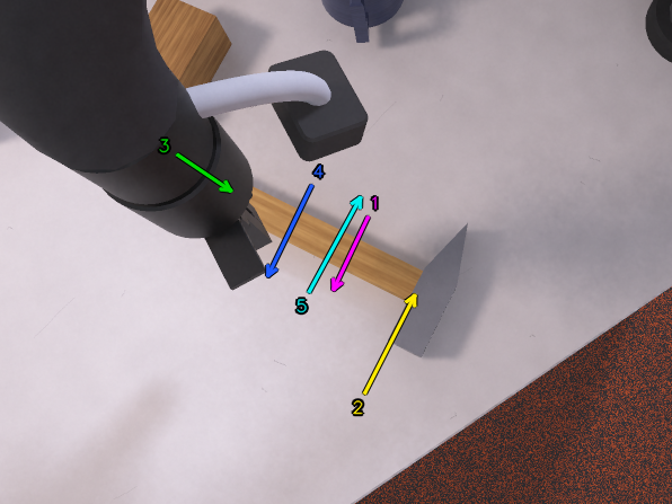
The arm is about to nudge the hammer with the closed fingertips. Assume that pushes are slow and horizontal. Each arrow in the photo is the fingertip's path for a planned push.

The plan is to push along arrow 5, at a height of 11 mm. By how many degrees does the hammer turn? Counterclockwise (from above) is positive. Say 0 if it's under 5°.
-39
